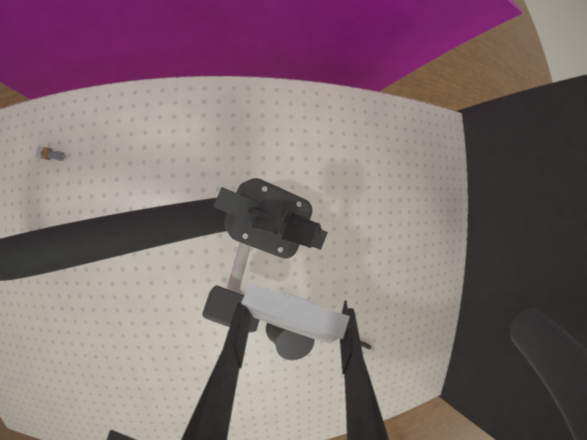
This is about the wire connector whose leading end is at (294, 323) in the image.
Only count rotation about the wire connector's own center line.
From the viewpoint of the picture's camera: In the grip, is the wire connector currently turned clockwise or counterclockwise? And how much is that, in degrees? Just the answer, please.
clockwise, 16 degrees

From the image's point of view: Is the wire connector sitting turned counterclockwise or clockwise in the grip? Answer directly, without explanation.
clockwise

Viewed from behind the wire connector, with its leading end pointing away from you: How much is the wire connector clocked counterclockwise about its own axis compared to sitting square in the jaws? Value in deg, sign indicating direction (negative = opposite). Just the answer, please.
-16
